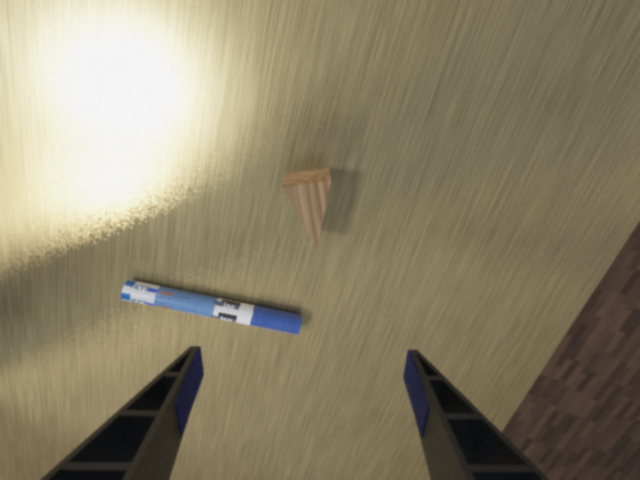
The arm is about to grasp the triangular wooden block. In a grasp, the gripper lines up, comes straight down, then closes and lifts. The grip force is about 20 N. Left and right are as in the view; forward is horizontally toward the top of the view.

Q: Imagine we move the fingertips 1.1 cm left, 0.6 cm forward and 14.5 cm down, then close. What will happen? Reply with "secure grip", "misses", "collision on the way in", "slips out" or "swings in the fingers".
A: secure grip

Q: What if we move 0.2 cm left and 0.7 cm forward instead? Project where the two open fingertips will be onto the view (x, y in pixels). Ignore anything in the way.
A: [192, 342] and [400, 346]

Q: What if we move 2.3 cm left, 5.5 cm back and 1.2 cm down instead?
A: [172, 445] and [330, 446]

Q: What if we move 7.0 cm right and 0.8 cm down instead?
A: [417, 340] and [603, 343]

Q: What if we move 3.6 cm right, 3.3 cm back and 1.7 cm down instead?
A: [315, 395] and [476, 397]

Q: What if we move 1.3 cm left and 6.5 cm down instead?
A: [212, 263] and [346, 267]

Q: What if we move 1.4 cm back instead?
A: [208, 394] and [401, 397]

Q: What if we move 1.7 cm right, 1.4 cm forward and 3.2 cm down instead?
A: [266, 270] and [433, 274]
